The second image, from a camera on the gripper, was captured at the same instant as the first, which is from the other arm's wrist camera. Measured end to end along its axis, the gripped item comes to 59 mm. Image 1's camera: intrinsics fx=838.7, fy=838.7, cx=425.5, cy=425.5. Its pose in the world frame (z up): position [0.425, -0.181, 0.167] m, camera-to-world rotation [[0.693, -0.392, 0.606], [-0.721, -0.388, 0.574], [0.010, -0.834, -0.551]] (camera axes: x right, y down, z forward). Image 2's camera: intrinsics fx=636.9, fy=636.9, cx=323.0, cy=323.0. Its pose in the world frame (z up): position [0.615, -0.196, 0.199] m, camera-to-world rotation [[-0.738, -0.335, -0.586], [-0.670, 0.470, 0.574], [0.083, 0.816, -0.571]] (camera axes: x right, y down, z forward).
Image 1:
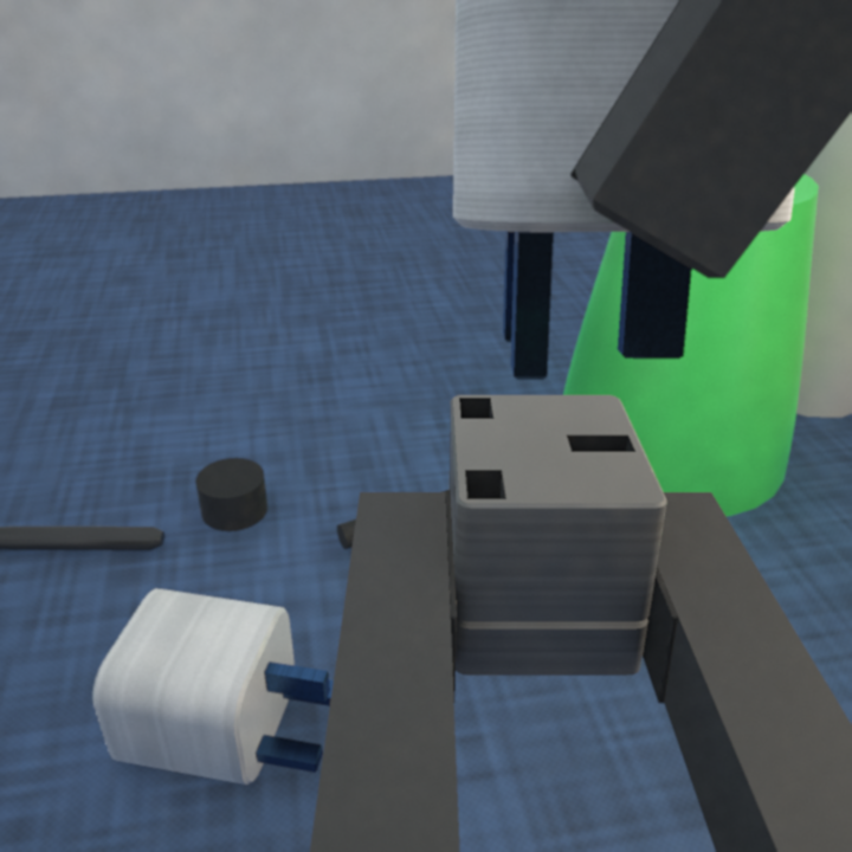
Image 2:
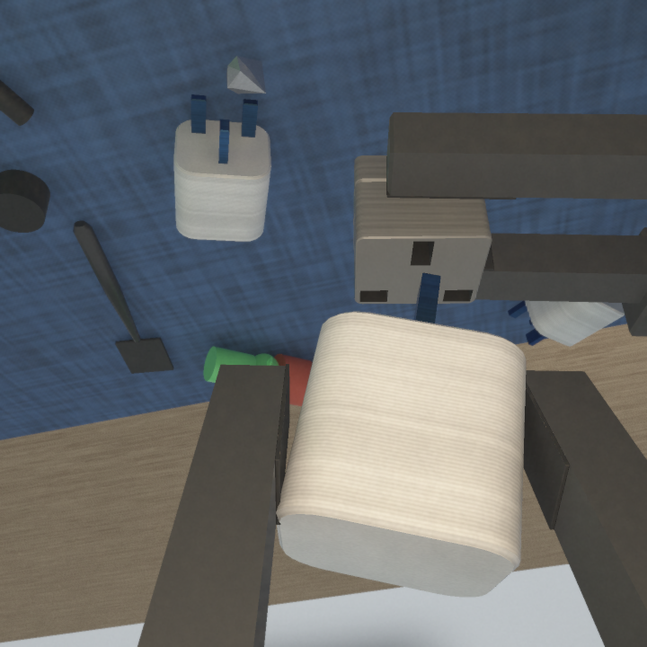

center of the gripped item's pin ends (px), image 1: [593, 356]
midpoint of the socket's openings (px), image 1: [547, 443]
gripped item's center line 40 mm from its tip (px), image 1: [613, 29]
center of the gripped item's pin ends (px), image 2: [424, 303]
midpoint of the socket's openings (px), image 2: [419, 273]
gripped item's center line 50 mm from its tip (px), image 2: [394, 513]
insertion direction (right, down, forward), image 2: [0.01, -0.83, 0.56]
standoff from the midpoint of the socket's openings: 13.2 mm
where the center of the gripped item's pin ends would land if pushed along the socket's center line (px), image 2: [420, 259]
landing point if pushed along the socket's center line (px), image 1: [584, 442]

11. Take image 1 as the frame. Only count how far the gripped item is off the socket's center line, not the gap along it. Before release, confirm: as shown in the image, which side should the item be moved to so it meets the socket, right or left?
Left

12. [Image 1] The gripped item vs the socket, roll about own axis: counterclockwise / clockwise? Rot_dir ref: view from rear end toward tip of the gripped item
clockwise

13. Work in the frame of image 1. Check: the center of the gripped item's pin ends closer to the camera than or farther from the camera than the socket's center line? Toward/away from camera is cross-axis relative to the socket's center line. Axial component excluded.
farther

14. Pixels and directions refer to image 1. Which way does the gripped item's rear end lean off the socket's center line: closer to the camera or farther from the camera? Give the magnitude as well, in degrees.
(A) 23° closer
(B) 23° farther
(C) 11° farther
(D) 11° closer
C

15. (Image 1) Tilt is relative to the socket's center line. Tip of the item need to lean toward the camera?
No

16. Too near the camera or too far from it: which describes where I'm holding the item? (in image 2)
Too near the camera.

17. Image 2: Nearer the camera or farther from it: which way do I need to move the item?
Farther from it.
